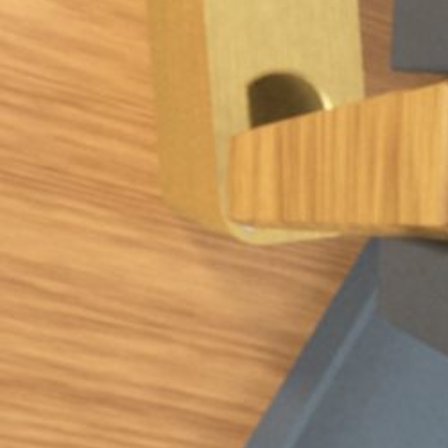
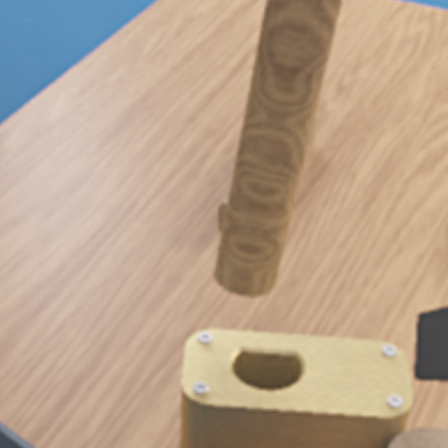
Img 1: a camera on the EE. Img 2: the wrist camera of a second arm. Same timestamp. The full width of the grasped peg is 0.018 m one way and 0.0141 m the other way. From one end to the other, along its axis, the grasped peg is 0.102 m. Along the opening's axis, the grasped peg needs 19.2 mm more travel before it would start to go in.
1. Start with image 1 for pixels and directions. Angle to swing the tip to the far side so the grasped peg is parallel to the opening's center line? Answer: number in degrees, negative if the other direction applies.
-6
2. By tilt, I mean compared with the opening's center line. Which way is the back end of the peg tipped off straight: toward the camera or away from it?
The back end is tipped toward the camera.
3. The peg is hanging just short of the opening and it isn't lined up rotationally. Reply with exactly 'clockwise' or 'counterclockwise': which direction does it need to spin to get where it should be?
counterclockwise
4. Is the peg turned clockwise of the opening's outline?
Yes.
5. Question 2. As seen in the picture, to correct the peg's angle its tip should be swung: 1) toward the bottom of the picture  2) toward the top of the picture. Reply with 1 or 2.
2
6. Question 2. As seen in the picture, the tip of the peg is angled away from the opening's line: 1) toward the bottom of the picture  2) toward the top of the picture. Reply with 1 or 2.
1
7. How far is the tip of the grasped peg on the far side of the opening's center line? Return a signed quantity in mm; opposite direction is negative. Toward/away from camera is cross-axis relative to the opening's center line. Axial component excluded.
-11
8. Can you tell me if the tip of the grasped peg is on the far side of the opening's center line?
No
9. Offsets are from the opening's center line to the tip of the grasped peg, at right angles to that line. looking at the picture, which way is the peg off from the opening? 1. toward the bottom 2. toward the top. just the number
1
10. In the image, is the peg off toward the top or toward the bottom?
Bottom
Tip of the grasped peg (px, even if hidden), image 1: x=253, y=179
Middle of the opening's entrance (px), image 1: x=282, y=122
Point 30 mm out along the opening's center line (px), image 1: x=341, y=128
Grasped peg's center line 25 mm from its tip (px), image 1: x=289, y=175
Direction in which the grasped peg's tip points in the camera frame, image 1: [-0.15, 0.08, 0.99]
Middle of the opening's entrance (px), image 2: x=267, y=364
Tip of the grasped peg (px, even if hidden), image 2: x=244, y=281
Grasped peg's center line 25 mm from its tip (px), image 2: x=260, y=203
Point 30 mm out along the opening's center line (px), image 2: x=276, y=280
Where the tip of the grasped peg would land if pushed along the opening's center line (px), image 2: x=239, y=332
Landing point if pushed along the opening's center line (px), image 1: x=221, y=171
